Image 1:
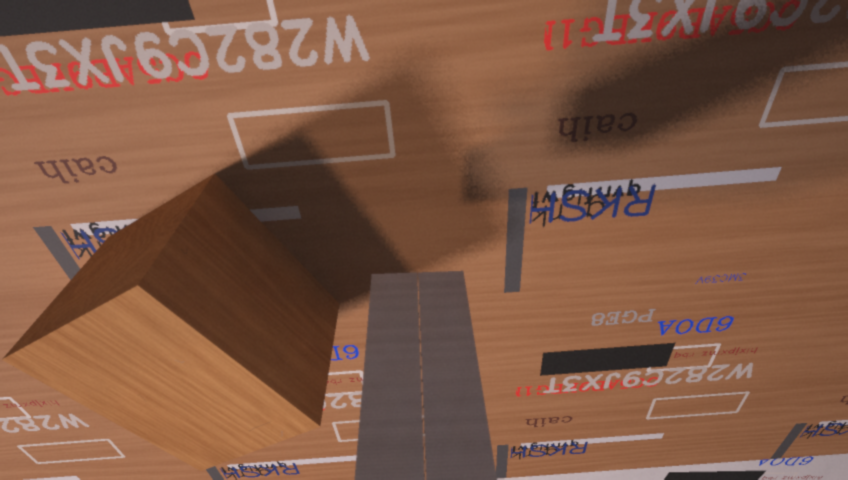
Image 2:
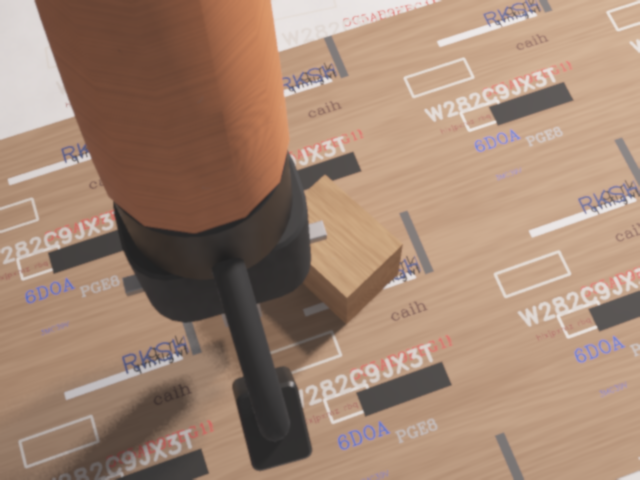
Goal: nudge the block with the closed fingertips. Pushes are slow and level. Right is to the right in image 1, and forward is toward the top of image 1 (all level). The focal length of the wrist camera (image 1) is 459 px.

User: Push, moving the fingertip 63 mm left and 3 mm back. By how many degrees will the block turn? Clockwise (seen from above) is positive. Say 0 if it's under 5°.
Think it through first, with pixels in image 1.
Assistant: The push goes from (418, 295) to (166, 311).
In image 1, it goes mostly left.
The center of mass is at (207, 325). Projected to the push's height, it's at (187, 368).
The push's line passes above the center of mass.
Pushing left, above the center of mass, turns it counterclockwise.
Answer: -33

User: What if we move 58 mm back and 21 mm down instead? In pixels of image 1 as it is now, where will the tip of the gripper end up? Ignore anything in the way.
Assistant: (418, 371)

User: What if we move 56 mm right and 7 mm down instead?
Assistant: (632, 272)
